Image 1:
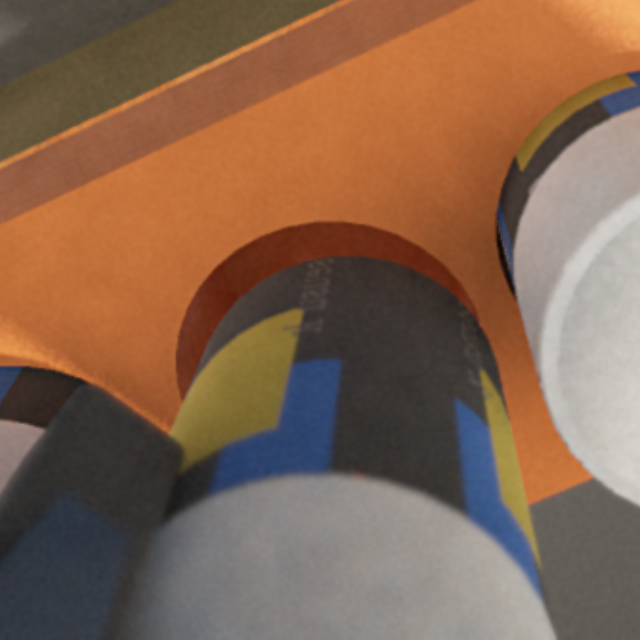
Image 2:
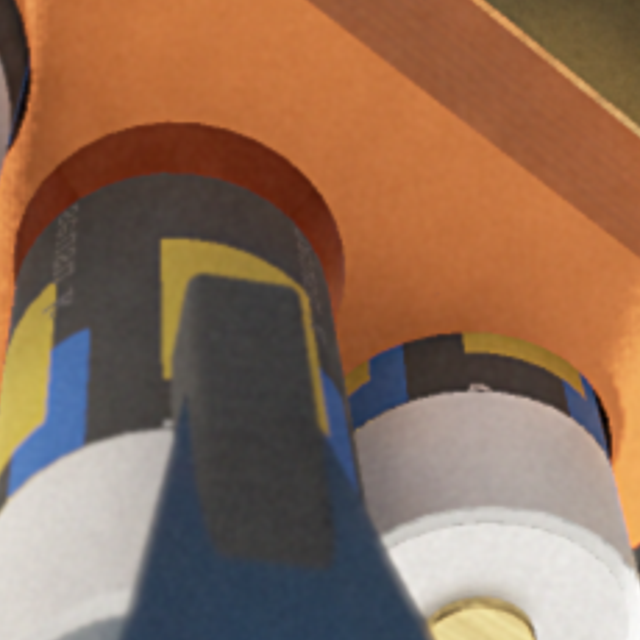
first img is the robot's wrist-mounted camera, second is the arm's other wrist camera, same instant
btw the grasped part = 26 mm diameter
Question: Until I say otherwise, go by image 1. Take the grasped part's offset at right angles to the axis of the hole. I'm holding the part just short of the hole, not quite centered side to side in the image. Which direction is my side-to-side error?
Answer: Rightward.
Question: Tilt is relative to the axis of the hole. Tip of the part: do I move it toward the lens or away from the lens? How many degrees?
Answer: Toward the lens, 4°
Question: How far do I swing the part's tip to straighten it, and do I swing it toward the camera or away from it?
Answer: 4°, toward the camera
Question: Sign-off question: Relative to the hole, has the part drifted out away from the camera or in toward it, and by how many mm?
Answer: Out away from the camera, 1 mm
